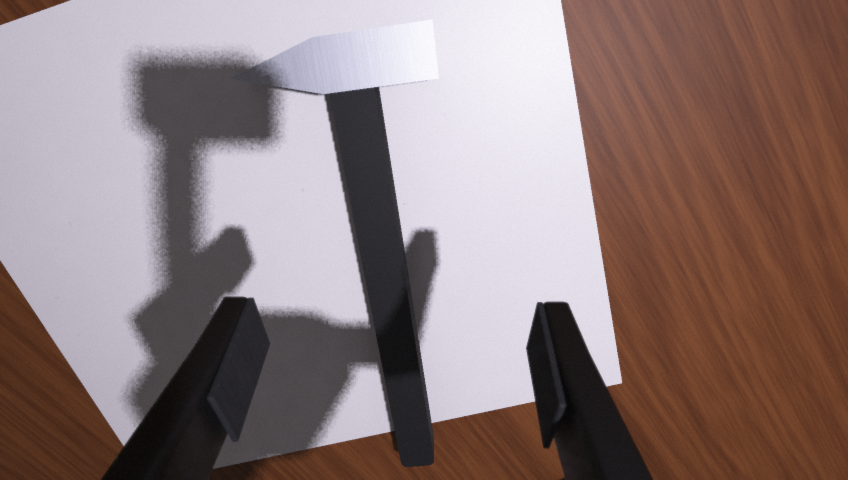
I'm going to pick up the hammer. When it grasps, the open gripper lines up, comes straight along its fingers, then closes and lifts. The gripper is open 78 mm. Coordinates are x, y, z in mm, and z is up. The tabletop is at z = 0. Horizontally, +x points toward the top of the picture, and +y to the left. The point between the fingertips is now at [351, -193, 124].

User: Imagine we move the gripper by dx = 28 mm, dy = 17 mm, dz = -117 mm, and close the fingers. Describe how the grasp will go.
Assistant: It's held firmly, and lifts cleanly.
